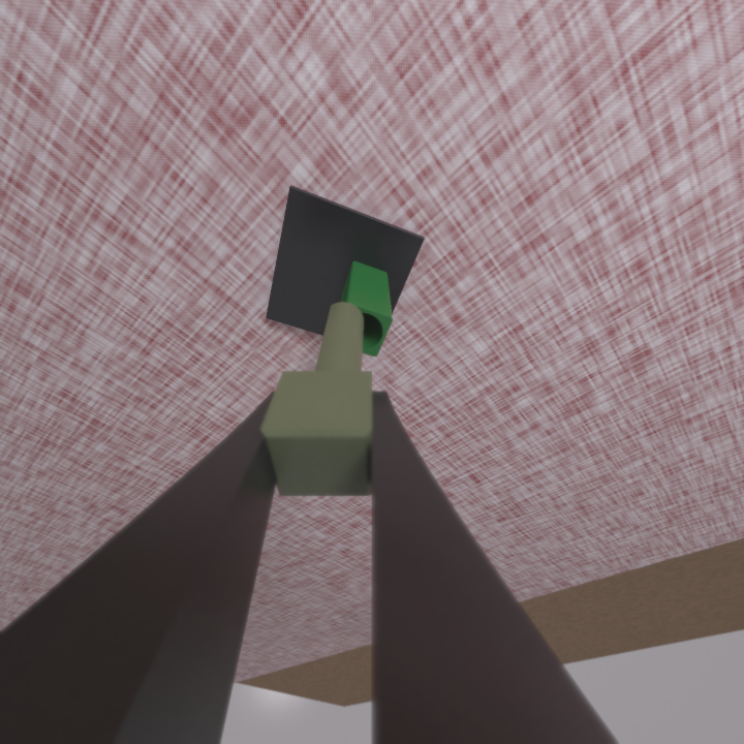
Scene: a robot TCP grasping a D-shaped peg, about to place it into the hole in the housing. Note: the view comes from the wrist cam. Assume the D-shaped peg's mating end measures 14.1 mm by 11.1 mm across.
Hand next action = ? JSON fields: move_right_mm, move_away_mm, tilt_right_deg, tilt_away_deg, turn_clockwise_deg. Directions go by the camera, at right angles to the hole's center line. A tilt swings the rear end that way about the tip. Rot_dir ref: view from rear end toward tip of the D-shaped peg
{"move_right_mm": 7.0, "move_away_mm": 4.8, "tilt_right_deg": 0, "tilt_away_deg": 0, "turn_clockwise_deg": 20}
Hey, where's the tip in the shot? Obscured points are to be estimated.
(343, 320)
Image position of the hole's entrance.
(362, 331)
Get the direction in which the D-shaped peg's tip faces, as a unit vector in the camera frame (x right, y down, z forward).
[0.00, -0.59, 0.81]
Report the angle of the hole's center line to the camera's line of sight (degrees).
28.8 deg
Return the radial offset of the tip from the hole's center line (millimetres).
8.5 mm
